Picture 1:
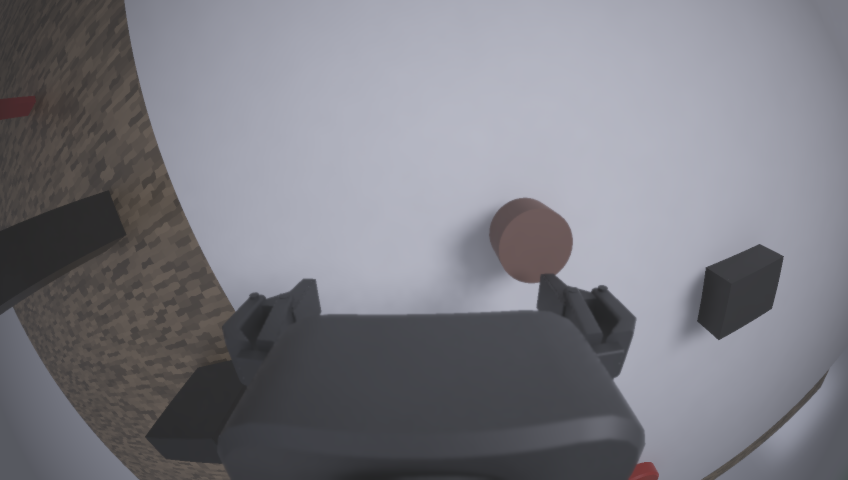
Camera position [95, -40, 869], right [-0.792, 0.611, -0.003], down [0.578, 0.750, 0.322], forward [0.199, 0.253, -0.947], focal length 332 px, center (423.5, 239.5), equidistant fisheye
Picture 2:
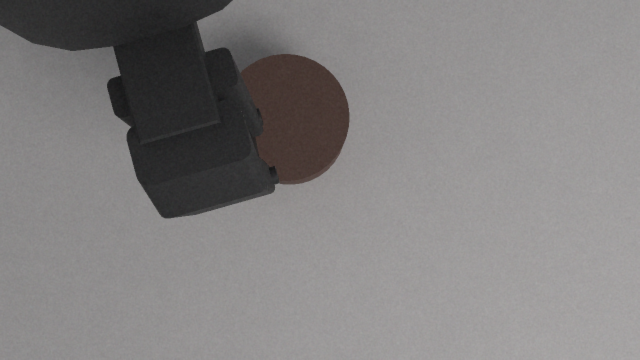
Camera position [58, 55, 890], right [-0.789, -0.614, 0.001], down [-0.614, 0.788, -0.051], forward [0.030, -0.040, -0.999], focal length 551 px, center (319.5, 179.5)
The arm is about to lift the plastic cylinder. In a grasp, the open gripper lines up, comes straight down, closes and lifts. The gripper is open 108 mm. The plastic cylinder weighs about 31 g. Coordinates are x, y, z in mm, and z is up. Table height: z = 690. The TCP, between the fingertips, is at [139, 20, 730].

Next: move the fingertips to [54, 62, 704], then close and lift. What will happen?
A finger hits the plastic cylinder on the way in.

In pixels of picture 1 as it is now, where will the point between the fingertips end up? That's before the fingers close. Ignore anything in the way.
[590, 240]

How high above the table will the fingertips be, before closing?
14 mm
